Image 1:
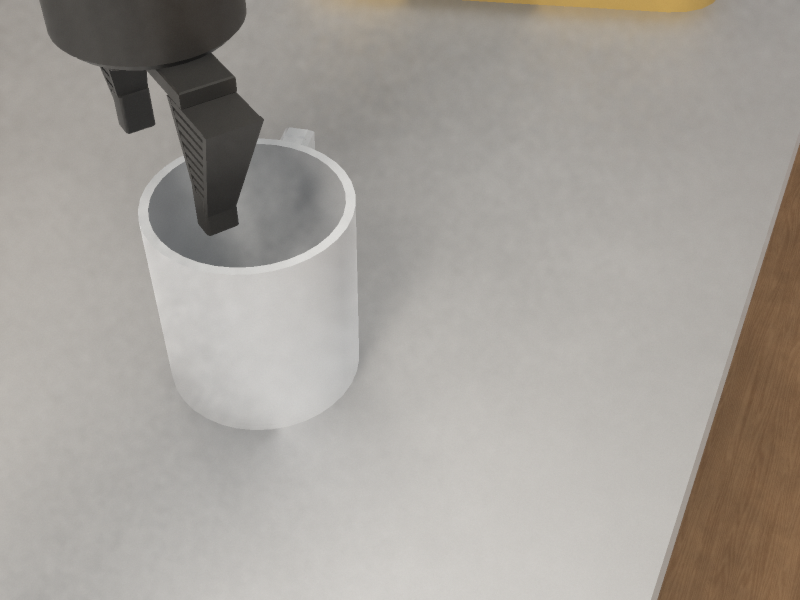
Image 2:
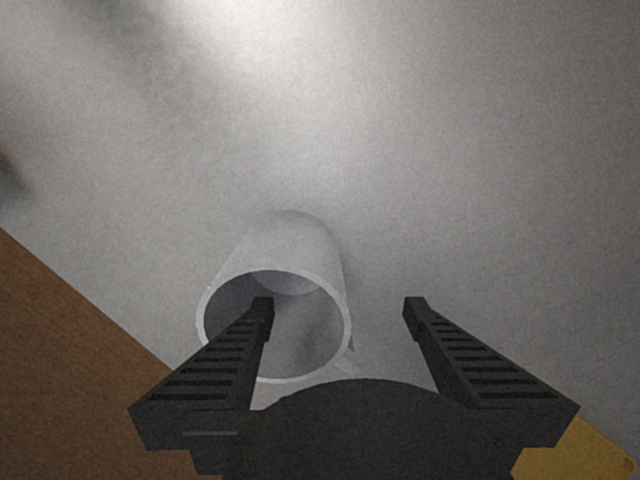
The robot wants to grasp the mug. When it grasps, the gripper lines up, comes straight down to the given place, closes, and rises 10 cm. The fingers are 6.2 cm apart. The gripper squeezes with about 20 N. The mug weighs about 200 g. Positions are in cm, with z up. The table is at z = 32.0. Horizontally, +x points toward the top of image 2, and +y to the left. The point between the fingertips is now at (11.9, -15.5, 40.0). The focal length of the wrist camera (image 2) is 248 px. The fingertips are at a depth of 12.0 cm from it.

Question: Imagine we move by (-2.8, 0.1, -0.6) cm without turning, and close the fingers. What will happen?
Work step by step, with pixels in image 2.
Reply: Open fingertips: (277, 340) and (390, 340)
Their height above the table: 7.4 cm
Way in: clear.
The fingers overlap it by 0.7 cm from their tips.
Width at the pads: 0.7 cm
Once gripped, the pads press on it head-on.
Weight: about 200 g
Center of mass: (292, 284), 3.1 cm horizontally from the middle of where it's gripped
The pads can hold that.
Answer: It's held firmly, and lifts cleanly.

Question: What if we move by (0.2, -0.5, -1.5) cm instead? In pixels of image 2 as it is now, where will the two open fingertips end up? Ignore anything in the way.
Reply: (287, 285) and (403, 285)

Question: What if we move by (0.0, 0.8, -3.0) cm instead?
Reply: (268, 273) and (373, 273)

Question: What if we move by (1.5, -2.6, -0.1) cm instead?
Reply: (329, 277) and (462, 277)

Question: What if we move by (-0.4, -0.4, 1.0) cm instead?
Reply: (281, 327) and (418, 327)
